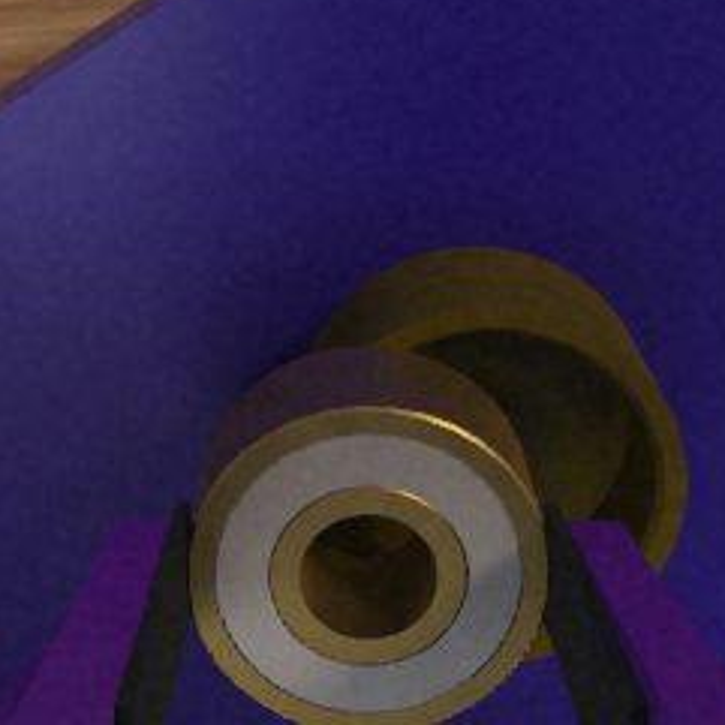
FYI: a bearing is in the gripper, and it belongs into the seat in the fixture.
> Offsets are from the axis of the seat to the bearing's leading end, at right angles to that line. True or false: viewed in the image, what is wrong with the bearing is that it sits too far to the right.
False
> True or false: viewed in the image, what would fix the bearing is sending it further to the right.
True
